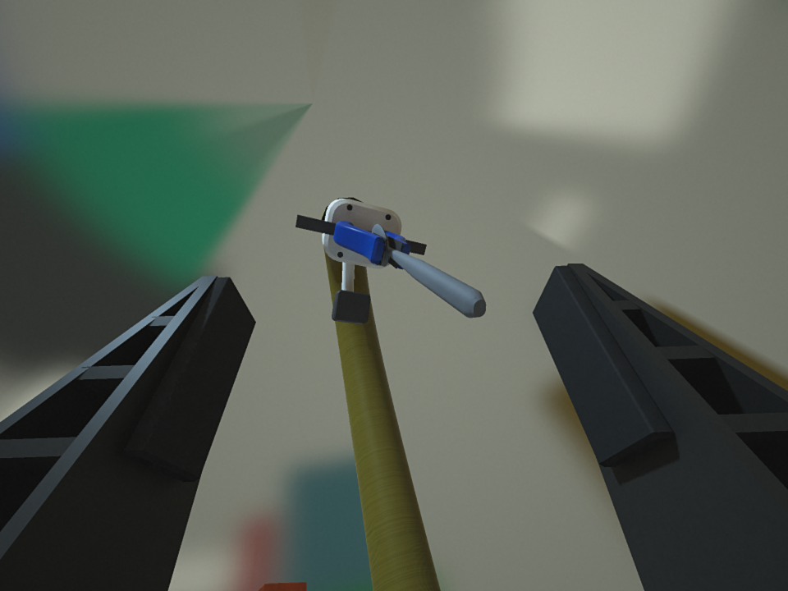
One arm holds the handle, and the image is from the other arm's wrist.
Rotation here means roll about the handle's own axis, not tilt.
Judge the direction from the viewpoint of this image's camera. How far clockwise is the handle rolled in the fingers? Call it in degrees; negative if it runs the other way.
-18
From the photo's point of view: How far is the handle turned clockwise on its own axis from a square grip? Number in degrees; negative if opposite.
-18
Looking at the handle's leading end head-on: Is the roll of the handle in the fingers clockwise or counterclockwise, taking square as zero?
Counterclockwise
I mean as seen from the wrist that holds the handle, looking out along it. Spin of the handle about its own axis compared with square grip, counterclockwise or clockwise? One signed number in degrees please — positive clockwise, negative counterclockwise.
18
